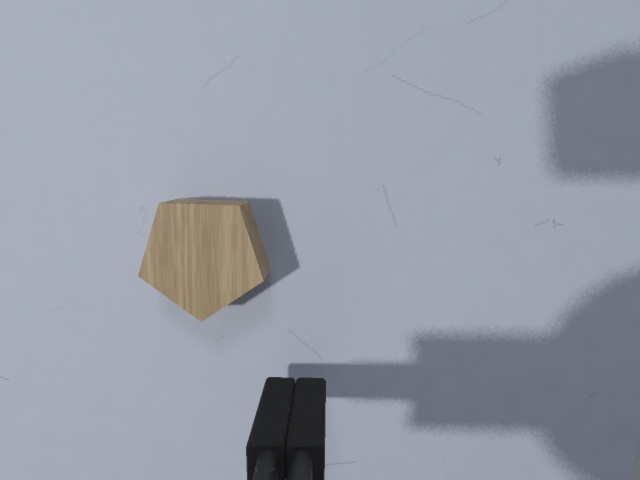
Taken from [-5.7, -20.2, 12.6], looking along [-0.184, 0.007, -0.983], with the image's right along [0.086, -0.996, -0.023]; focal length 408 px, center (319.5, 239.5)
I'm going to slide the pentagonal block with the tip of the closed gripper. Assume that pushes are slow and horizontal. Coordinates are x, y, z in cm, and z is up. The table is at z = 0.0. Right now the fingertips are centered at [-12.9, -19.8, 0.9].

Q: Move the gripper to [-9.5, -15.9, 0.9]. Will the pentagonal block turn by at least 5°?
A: Yes.

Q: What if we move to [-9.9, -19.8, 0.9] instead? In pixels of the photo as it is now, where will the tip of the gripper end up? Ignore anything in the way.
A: [303, 301]
